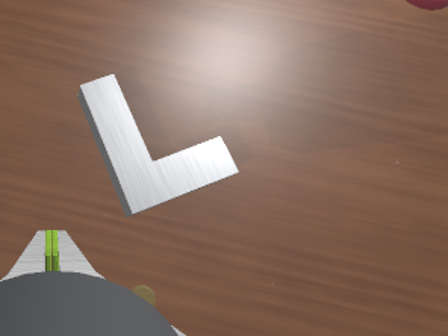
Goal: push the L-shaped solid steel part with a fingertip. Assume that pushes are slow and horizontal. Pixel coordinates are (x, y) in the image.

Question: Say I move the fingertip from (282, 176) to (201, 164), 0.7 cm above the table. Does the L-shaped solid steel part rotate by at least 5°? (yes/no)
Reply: no
